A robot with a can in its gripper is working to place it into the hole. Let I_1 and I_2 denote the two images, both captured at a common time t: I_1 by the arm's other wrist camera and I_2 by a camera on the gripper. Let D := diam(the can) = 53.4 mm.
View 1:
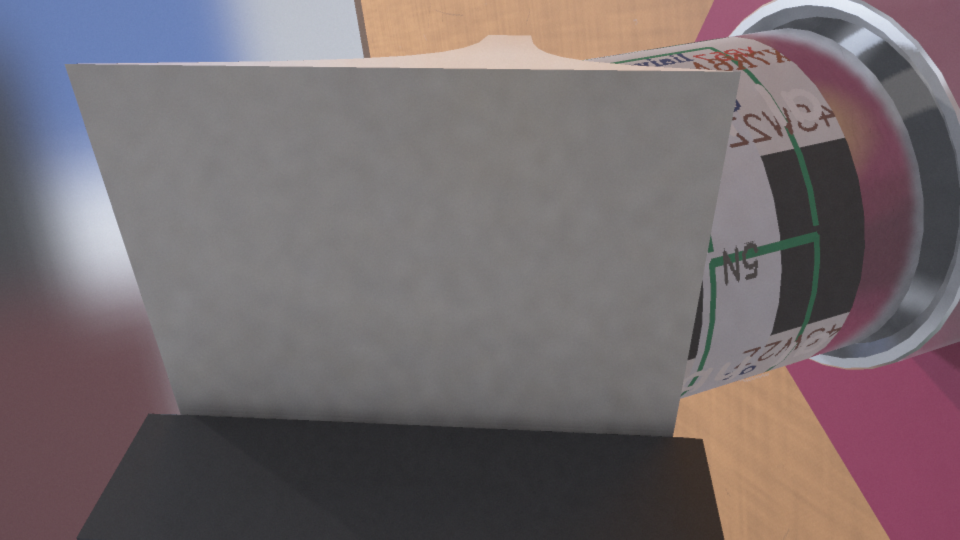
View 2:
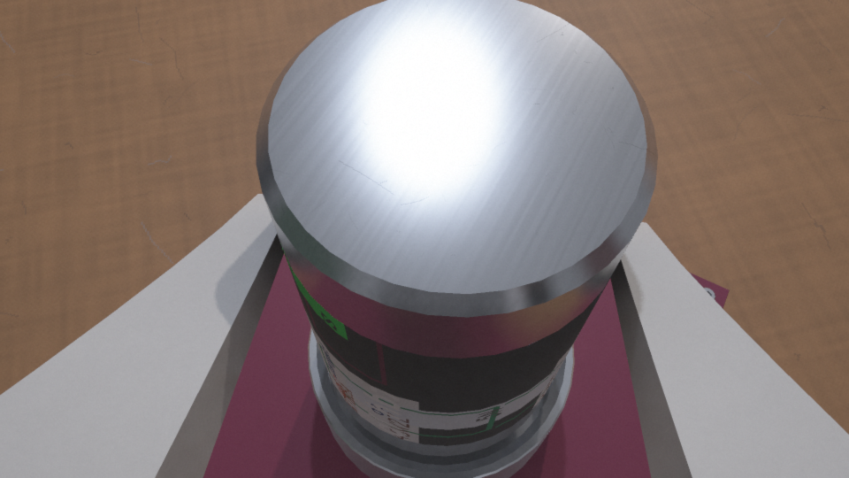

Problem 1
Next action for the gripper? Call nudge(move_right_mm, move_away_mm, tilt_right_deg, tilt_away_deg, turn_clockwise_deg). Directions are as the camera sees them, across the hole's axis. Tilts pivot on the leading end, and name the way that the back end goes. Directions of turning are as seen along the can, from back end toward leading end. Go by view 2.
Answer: nudge(0.3, 0.0, 0, 0, 0)
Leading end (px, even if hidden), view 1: (795, 191)
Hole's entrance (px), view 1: (802, 188)
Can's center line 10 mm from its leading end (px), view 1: (745, 203)
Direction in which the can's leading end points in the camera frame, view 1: [0.93, -0.22, 0.29]
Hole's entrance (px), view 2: (441, 343)
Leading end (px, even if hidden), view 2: (439, 340)
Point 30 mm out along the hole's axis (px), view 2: (445, 290)
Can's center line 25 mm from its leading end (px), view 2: (443, 297)
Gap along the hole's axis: 1.5 mm
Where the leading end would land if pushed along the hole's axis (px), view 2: (439, 343)
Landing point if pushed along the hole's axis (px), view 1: (802, 189)
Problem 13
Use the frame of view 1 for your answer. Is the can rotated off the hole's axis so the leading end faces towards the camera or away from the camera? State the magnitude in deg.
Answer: 0 degrees
